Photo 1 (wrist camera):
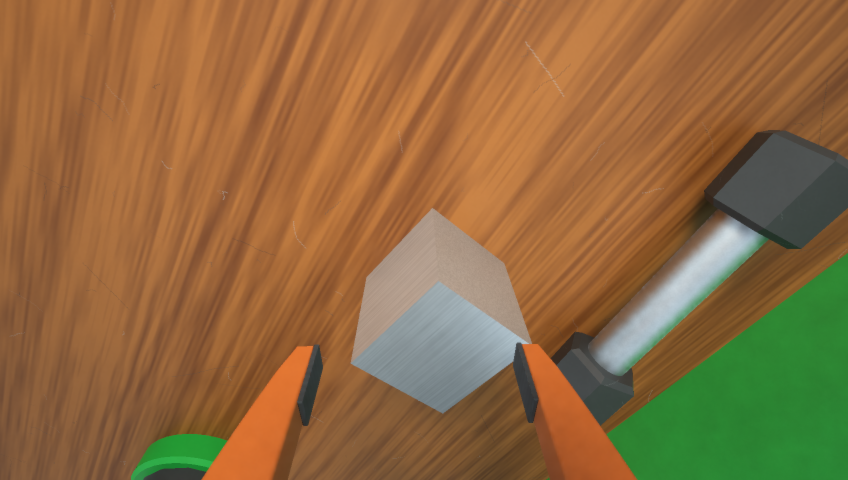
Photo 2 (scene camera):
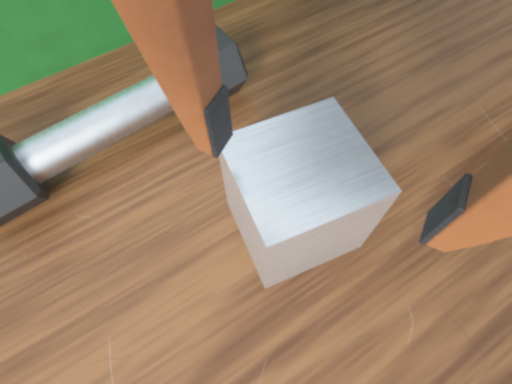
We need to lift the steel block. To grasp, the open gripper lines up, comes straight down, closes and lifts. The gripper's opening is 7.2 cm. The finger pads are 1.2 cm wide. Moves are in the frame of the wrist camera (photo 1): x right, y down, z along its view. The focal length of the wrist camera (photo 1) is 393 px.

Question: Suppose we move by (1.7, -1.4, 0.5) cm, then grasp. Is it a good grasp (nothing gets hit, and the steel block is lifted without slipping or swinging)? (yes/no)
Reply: no

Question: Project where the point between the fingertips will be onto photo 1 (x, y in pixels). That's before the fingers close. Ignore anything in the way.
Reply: (463, 314)

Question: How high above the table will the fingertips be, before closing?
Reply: 6.6 cm

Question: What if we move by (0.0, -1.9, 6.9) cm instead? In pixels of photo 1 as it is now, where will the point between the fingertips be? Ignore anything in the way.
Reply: (420, 282)

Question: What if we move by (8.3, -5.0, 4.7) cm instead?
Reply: (587, 225)
